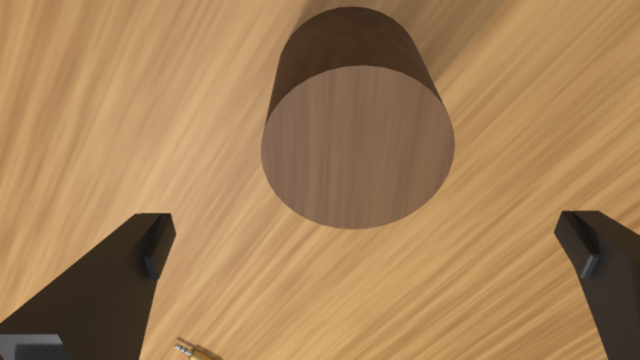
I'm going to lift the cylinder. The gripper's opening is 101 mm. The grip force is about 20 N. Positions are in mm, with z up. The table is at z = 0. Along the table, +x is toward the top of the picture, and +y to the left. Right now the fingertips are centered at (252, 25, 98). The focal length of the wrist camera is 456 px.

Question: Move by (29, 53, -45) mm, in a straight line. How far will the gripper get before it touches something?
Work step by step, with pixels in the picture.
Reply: Path of the gripper's tip: (364, 222) to (186, 54)
Height above the table: 98 mm to 53 mm
After 61 mm, a finger hits the cylinder at (392, 70).
Answer: About 61 mm
